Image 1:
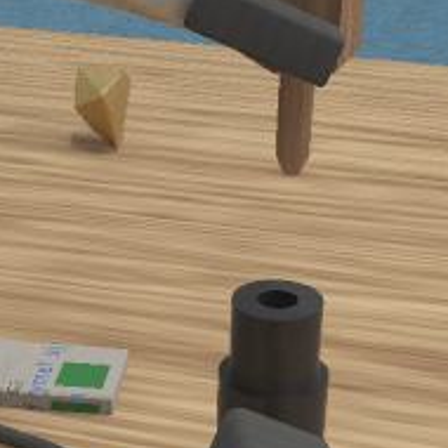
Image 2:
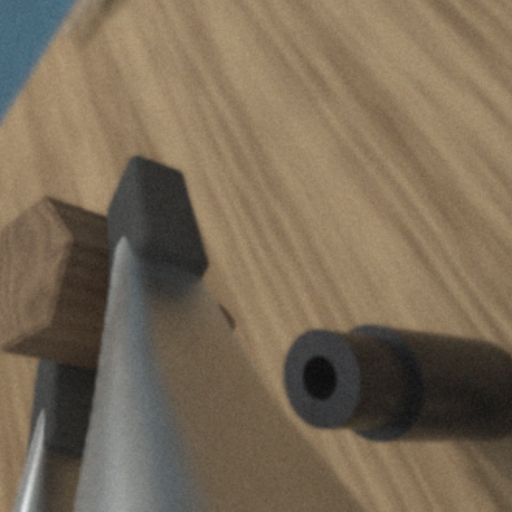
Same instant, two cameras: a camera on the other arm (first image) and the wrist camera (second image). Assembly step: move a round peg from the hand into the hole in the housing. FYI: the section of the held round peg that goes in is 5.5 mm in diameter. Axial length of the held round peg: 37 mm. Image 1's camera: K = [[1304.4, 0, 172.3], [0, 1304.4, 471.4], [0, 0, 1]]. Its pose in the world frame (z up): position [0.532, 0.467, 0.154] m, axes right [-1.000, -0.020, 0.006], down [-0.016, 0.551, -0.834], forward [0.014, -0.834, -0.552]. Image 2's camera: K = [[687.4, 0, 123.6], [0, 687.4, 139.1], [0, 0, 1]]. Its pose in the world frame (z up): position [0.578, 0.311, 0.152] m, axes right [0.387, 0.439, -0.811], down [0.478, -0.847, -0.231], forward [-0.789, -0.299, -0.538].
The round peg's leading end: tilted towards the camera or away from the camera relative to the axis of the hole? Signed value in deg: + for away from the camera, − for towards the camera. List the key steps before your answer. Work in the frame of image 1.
If it were straight, the round peg would be seen about 70° from end-on
It's seen about 63° from end-on
Its rear end leans 70 - 63 = 7° towards the camera, so its leading end points away from the camera
Answer: 7

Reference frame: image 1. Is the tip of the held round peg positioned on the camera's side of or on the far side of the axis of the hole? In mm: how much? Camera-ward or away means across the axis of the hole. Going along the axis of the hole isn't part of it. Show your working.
Image 1: leading end at (291,172), hole at (277,299)
Image 2: leading end at (228,324), hole at (319,377)
Let g be the gap along the axis, d the offset away from image 1's camera, and s the offset to the right in image 1
s ≈ 1.1 mm
In image 1 it looks 20.4 mm out along the axis: 0.9 g + 0.44 d = 20.4
In image 2 it looks -6.5 mm across the axis (down is positive): 0.69 d - 0.73 s = -6.5
Solving: g = 26.7 mm, d = -8.3 mm
Answer: Camera's side, 8.3 mm

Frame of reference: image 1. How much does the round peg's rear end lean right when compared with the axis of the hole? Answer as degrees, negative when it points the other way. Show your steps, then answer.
Leading end at (291,172)
20 mm back along its center line: (298,51)
If it were straight, that would be at (298,46)
The difference has a component of 0.6 px right
At about 6.61 px/mm, that's 0.6 / 6.61 = 0.1 mm
Its rear end leans asin(0.1 / 20) = 0° that way
Answer: 0
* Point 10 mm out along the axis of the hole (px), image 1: (280,247)
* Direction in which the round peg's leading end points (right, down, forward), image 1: [0.00, 0.76, 0.65]
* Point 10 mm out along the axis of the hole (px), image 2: (279,375)
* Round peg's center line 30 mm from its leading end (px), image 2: (66,282)
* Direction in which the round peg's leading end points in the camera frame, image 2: [0.75, 0.33, 0.57]
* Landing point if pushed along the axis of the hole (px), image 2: (343,338)
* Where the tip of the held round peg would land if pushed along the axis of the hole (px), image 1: (282,320)

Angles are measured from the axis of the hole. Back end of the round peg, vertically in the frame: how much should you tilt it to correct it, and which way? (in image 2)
5°, down

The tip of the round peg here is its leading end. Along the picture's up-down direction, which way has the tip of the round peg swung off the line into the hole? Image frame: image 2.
Downward
